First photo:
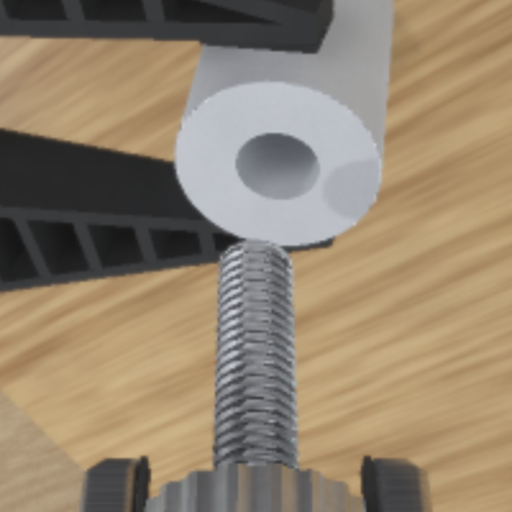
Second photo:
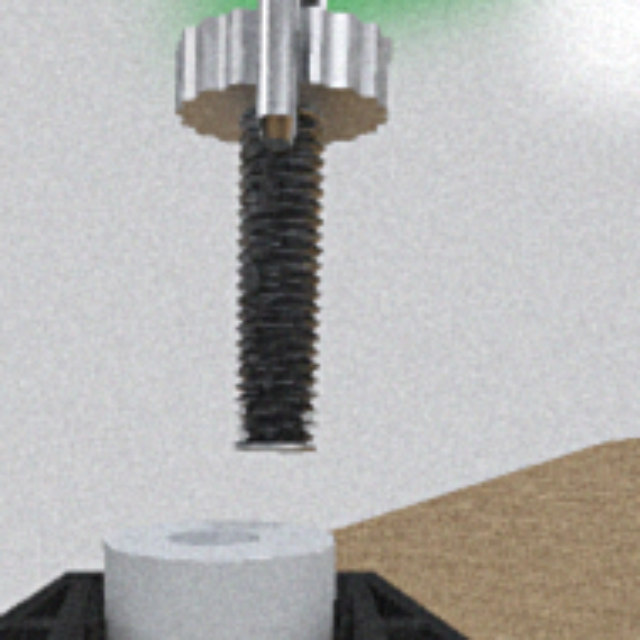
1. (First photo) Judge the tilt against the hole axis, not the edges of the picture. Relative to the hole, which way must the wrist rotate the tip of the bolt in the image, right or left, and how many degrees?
Right, 7 degrees

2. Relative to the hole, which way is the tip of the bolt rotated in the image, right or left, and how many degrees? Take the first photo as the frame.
Left, 7 degrees

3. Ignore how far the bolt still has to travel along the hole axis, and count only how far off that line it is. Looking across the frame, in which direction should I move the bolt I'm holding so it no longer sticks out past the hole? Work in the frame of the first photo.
To the right.

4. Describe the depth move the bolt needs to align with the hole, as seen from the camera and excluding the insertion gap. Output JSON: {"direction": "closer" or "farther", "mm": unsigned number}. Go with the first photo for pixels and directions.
{"direction": "closer", "mm": 9}

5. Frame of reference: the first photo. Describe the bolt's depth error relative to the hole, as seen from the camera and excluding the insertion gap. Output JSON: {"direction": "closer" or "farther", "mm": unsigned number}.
{"direction": "farther", "mm": 9}

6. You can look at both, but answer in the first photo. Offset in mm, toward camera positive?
-9 mm
